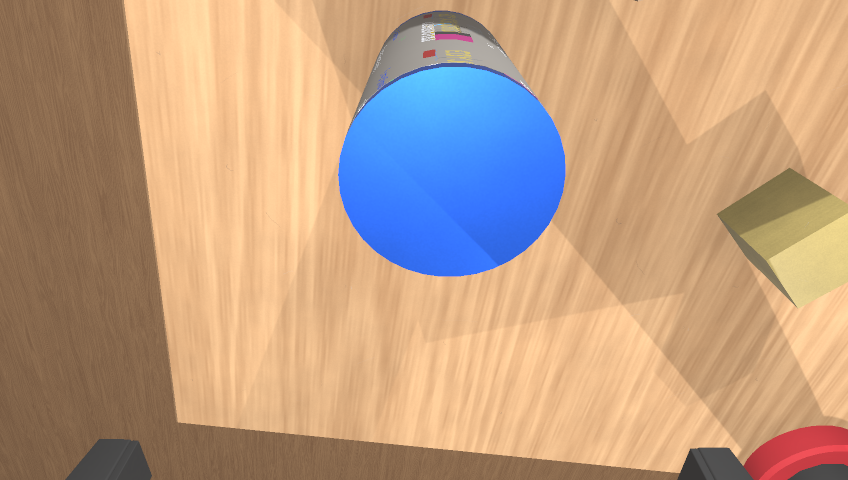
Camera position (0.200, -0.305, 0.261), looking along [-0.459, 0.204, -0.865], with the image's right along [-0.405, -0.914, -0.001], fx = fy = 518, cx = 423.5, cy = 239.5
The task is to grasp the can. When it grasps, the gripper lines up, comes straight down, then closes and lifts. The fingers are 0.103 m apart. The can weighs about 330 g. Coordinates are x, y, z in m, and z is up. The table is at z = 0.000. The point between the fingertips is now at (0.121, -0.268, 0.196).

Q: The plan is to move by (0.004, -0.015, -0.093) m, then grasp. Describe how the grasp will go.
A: It's held firmly, and lifts cleanly.
